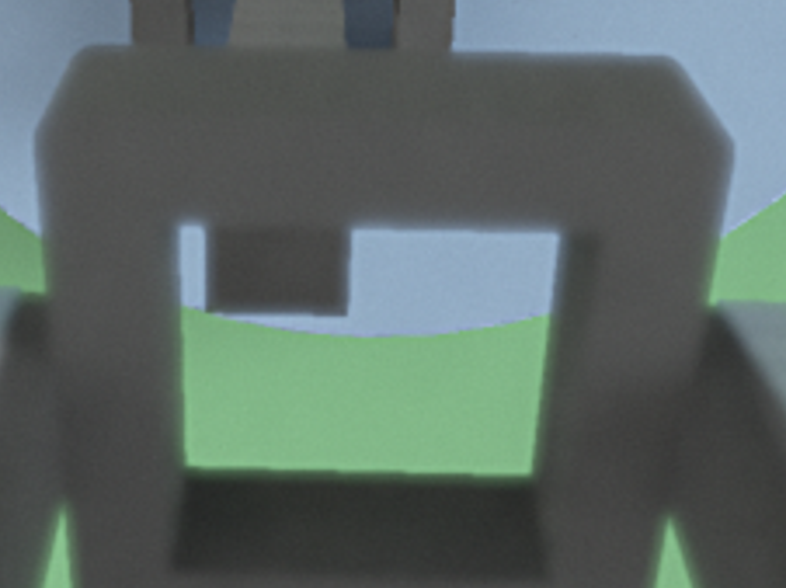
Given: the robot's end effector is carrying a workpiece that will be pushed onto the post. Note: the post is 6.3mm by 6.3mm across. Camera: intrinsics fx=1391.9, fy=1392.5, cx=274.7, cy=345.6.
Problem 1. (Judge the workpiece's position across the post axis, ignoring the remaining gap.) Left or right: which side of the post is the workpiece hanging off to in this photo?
right
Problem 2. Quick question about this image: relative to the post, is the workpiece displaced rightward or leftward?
It's displaced rightward.
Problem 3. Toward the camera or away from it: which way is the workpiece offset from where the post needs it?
Away
